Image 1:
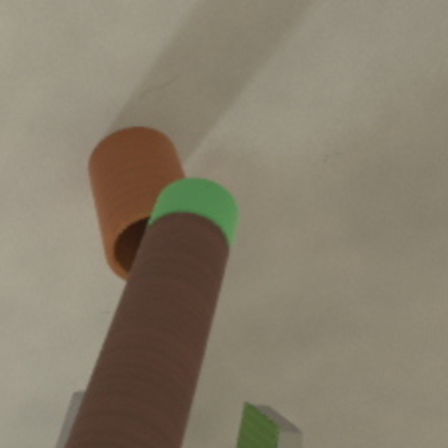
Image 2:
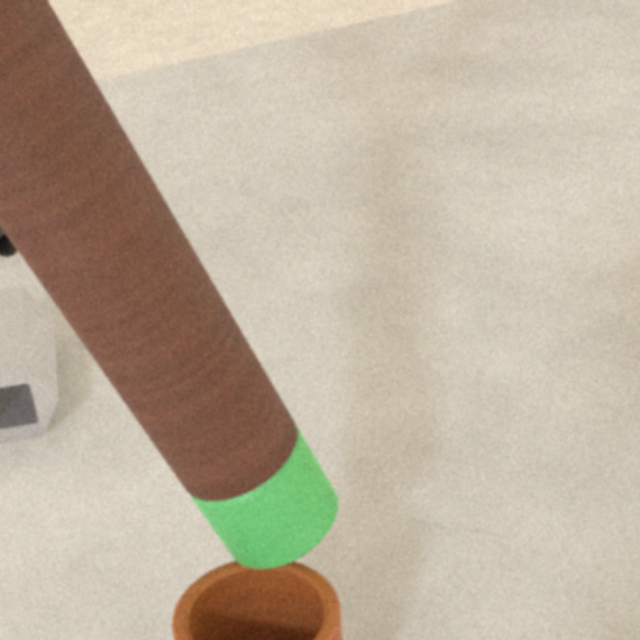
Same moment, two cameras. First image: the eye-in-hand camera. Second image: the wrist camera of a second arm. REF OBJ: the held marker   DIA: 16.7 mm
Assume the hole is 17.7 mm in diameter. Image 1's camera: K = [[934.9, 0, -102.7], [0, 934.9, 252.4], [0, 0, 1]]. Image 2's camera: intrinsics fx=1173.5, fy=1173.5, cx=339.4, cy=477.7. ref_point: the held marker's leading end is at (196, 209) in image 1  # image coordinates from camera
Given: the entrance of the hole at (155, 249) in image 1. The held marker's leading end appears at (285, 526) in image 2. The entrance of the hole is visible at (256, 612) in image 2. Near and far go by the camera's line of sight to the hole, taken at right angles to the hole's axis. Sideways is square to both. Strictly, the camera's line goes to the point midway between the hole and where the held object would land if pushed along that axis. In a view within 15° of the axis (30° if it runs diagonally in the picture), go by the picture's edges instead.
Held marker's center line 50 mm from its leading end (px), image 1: (149, 363)
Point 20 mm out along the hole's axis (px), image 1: (172, 309)
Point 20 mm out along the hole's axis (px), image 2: (240, 493)
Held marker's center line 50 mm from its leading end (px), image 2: (95, 229)
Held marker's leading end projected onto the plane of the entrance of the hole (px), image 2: (287, 541)
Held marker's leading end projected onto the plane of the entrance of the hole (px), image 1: (194, 202)
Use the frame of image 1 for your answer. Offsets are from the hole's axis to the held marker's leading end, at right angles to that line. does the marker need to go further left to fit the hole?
yes
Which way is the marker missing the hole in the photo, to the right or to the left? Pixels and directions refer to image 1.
It's missing it to the right.
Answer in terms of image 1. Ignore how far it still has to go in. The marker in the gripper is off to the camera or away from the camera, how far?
To the camera, 9.3 mm.
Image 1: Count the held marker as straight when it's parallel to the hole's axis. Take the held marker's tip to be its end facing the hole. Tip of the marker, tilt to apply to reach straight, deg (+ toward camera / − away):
9°
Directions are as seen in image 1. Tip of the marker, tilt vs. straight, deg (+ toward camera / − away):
-9°
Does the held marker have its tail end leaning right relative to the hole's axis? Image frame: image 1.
No
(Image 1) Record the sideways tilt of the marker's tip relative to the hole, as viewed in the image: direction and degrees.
Right, 19°
